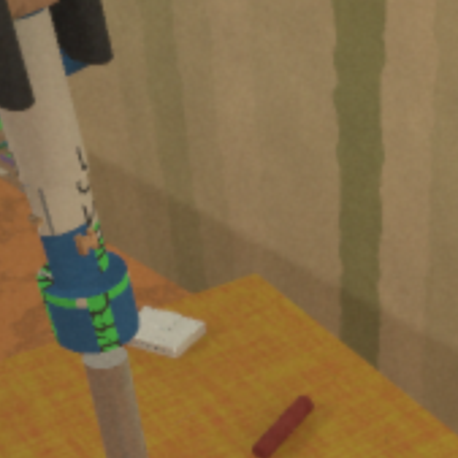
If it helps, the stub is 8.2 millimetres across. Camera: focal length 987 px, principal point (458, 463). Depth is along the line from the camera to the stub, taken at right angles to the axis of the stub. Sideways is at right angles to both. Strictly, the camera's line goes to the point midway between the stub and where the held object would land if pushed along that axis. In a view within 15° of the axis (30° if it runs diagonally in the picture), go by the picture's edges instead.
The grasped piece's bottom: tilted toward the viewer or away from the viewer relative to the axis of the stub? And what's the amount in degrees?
Away, 3 deg

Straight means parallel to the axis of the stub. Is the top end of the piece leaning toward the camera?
Yes

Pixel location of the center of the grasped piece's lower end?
(98, 328)

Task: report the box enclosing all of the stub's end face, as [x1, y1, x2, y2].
[82, 343, 127, 368]

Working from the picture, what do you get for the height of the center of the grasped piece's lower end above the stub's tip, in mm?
9 mm

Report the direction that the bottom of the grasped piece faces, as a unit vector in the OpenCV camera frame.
[-0.04, 0.70, 0.71]

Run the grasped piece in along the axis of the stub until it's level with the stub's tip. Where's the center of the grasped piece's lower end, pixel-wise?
(106, 368)

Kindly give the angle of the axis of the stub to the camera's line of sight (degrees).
56 deg

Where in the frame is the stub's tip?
(105, 356)

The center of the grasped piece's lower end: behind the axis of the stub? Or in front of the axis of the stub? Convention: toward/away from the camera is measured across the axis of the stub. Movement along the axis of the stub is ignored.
In front

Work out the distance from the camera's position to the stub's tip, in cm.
19.9 cm

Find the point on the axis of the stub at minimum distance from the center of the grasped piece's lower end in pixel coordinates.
(96, 316)

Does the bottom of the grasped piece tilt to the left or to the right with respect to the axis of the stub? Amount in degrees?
Right, 3 deg

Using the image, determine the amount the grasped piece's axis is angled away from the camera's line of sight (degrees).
54 deg
